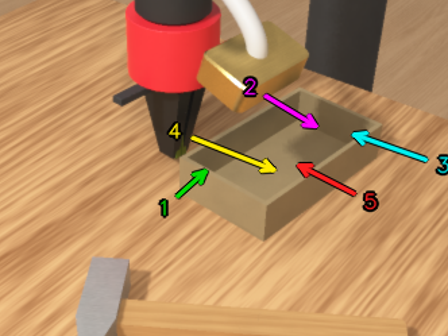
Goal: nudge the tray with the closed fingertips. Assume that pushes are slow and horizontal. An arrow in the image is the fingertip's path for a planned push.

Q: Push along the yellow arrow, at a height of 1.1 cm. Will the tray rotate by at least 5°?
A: Yes.
